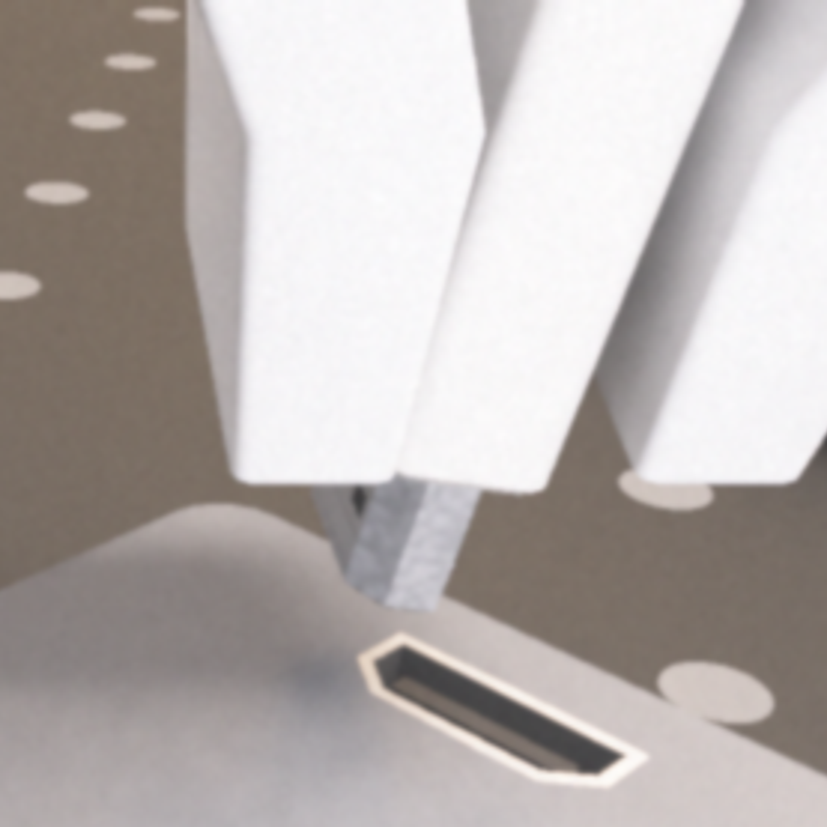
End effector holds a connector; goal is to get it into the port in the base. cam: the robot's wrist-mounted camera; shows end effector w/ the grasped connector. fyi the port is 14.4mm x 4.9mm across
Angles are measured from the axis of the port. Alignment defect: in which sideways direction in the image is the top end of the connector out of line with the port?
Right

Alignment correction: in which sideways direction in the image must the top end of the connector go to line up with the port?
Left

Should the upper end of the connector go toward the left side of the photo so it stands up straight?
Yes

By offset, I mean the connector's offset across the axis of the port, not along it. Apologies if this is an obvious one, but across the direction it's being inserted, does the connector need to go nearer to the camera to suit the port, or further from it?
nearer

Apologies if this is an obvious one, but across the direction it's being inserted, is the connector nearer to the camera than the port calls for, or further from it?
further

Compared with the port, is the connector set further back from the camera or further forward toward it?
Further back

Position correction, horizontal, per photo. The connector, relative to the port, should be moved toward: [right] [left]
Right

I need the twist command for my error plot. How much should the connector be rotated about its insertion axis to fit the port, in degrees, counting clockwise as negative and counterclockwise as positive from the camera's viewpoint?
40.5°
